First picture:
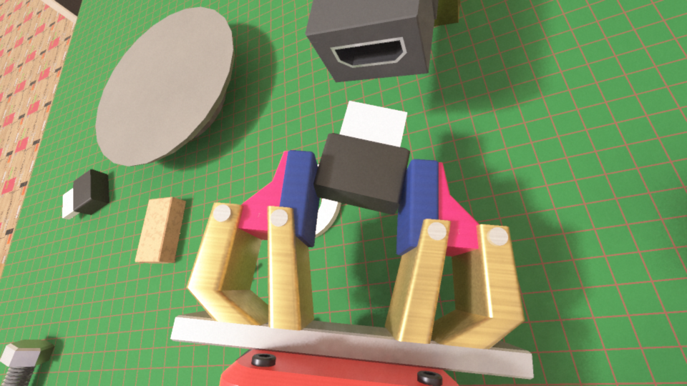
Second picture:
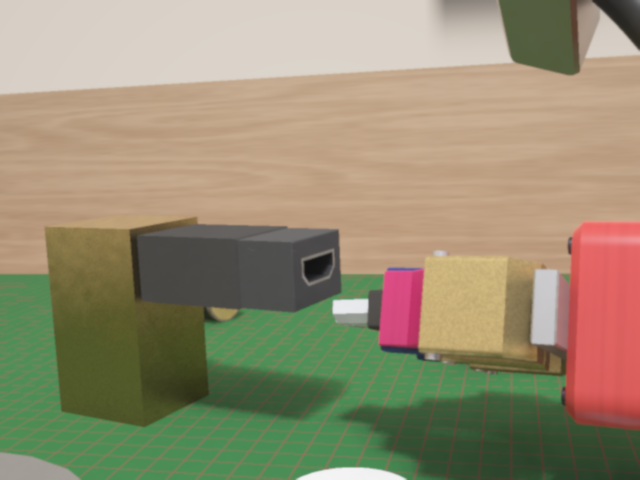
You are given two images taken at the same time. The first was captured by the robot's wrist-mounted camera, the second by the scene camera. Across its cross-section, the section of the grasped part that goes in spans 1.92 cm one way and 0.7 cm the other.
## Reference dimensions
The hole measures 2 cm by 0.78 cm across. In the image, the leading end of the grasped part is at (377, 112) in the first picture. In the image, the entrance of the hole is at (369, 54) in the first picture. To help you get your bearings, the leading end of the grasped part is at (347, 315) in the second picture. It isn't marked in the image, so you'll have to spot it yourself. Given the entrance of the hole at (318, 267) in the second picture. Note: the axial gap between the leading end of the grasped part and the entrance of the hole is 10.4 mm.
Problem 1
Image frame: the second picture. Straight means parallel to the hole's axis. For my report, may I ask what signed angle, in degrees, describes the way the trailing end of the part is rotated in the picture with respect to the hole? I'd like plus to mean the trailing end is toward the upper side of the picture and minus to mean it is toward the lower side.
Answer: +6°

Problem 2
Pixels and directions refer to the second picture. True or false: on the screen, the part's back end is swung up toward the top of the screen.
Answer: True

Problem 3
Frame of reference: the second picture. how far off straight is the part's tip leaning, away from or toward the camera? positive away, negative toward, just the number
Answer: +4°

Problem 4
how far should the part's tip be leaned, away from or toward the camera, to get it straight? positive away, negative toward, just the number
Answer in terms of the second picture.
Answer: -4°

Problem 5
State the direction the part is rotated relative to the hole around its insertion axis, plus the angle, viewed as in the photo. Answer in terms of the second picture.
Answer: clockwise, 20°

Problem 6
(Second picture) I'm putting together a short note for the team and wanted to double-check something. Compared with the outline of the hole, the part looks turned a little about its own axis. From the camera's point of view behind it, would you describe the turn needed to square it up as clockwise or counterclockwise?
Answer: Counterclockwise

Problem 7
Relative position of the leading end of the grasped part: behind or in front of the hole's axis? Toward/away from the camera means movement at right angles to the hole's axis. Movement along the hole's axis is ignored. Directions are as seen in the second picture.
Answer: behind

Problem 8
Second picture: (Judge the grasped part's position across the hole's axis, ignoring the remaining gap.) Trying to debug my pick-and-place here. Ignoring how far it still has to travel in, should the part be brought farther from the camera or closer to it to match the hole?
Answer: Closer
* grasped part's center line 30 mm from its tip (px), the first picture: (356, 193)
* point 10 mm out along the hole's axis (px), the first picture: (364, 83)
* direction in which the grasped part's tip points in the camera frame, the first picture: [0.24, -0.91, 0.33]
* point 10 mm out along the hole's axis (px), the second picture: (345, 269)
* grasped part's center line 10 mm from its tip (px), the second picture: (374, 314)
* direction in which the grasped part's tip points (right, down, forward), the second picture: [-0.84, 0.07, 0.54]
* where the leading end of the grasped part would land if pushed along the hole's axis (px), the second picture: (320, 312)
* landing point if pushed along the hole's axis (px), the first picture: (381, 85)
